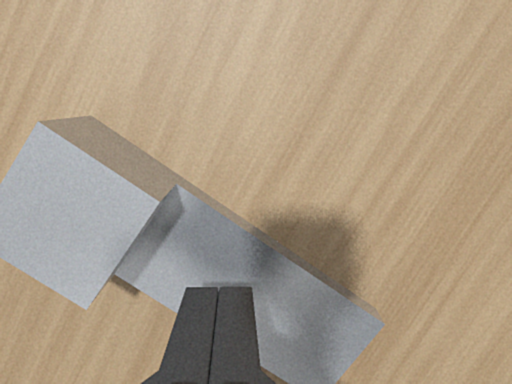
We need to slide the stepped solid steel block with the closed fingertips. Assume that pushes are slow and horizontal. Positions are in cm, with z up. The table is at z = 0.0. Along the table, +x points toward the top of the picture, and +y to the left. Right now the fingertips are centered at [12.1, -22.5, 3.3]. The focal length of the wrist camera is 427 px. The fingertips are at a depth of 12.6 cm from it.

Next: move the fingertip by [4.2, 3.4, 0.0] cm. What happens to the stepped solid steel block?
It slides, and turns counterclockwise by about 5° (seen from above).

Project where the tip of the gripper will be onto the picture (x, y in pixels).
[93, 162]
